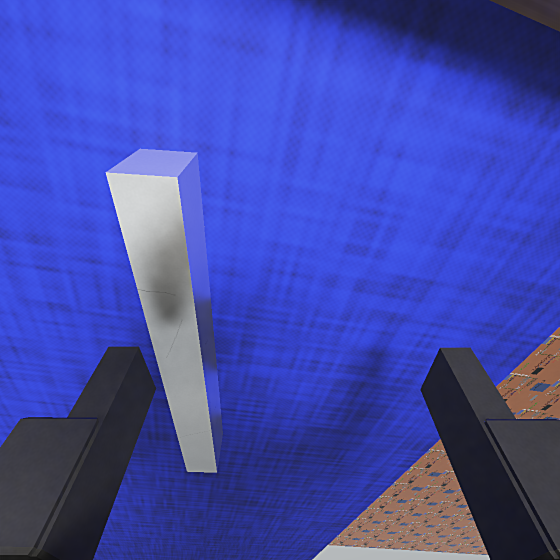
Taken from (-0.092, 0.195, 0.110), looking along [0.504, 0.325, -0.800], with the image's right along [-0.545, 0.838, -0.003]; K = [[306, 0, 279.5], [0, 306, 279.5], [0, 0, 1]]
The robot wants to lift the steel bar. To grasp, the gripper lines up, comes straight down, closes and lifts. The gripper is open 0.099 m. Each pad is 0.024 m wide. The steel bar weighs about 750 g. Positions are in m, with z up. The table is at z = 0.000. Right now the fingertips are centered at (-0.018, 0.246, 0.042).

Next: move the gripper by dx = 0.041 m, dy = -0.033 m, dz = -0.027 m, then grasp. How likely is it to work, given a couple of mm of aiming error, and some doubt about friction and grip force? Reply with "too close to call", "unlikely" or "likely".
likely

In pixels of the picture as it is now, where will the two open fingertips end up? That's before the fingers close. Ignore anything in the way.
(69, 341) and (285, 342)

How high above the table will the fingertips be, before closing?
0.015 m
